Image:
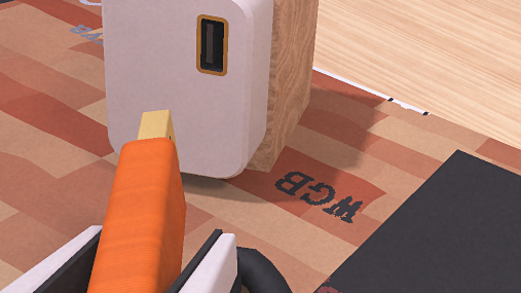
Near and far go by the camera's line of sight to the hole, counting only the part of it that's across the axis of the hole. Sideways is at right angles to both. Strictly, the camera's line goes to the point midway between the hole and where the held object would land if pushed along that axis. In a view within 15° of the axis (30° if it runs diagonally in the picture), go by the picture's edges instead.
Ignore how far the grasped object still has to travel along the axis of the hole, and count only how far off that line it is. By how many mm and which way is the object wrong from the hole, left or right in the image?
5 mm right
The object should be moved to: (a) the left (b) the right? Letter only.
a
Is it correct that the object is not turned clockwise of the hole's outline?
Yes
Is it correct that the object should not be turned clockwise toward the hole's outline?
No
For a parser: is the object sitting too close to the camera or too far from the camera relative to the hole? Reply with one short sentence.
It is too far from the camera.
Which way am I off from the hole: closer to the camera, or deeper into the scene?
Deeper into the scene.
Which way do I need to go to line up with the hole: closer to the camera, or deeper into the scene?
Closer to the camera.
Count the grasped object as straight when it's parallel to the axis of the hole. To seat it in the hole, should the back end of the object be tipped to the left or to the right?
left
